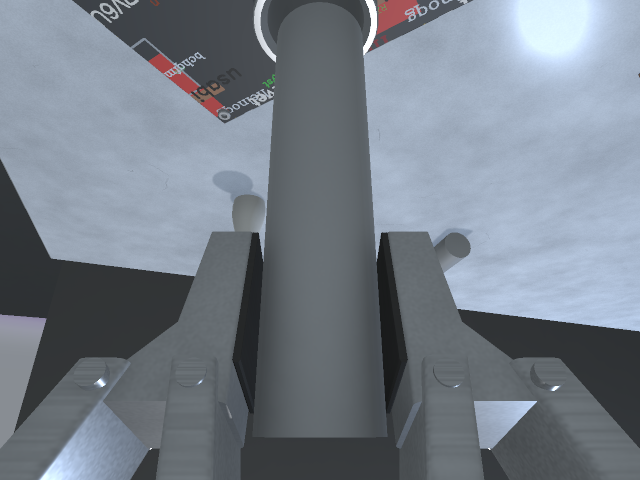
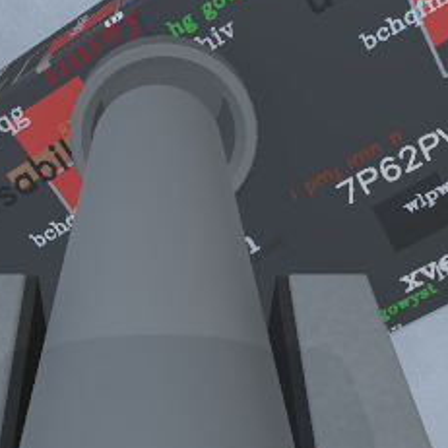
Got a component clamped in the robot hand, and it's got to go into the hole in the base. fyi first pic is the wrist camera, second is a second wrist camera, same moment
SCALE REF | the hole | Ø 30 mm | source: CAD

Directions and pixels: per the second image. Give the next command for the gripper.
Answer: It's lined up and straight, so push it straight in.
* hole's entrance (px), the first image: [315, 27]
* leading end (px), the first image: [320, 42]
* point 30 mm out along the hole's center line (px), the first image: [315, 101]
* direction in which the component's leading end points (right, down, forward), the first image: [0.00, -0.91, 0.42]
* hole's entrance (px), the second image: [163, 140]
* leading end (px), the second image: [157, 149]
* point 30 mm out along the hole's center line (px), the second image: [164, 193]
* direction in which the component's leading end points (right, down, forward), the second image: [0.00, -0.47, 0.88]
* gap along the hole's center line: 6 mm
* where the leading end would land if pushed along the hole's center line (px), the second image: [157, 140]
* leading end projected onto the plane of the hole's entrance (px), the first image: [320, 28]
